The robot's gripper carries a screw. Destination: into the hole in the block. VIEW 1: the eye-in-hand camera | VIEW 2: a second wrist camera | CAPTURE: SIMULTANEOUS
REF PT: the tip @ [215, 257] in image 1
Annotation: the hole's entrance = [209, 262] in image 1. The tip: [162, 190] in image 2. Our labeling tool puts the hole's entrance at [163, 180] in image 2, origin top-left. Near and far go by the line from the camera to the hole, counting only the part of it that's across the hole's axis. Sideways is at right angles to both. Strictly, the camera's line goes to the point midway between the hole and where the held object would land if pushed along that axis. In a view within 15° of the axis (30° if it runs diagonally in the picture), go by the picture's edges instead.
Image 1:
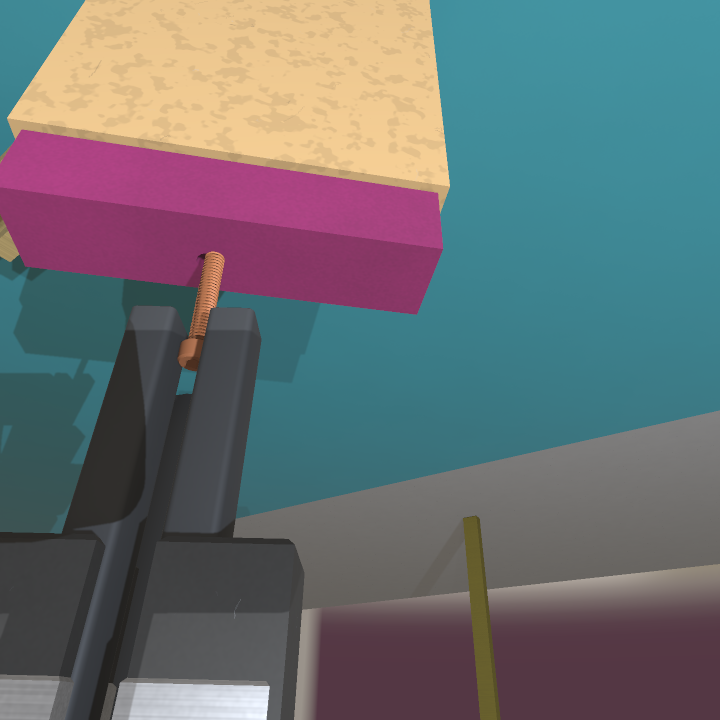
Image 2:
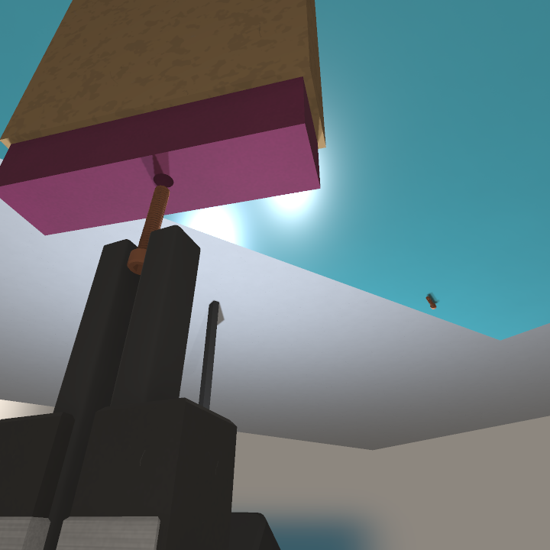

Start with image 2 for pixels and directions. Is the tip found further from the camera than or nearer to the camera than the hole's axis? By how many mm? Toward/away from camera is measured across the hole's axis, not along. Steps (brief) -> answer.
Image 2: tip at [162, 190], hole at [163, 180]
Image 1: tip at [215, 257], hole at [209, 262]
Let g be the gap along the axis, d the offset away from image 2's camera, and s the offset to the right in image 2
s ≈ 0.2 mm
In image 2 it looks 2.5 mm out along the axis: 0.74 g + 0.67 d = 2.5
In image 1 it looks -1.2 mm out along the axis: 0.74 g - 0.62 d - 0.26 s = -1.2
Solving: g = 0.8 mm, d = 2.8 mm
=> further, 2.8 mm

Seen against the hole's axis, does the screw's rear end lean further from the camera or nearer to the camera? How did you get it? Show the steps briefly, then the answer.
If it were straight, the screw would be seen about 49° from end-on
It's seen about 47° from end-on
Its rear end leans 49 - 47 = 2° nearer to the camera, so its tip points further from the camera
=> nearer
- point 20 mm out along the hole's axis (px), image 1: [190, 339]
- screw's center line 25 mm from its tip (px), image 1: [194, 363]
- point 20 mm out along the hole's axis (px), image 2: [150, 244]
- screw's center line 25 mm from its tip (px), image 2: [140, 268]
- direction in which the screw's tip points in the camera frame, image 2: [0.05, -0.82, 0.57]
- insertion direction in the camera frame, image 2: [0.01, -0.85, 0.53]
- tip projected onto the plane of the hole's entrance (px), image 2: [163, 188]
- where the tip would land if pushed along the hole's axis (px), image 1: [215, 254]

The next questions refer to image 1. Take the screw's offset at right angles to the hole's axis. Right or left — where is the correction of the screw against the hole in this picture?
Left

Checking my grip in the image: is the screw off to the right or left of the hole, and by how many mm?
Right, 0.9 mm

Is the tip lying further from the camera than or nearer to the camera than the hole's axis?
nearer

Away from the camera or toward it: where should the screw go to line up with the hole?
Away from it
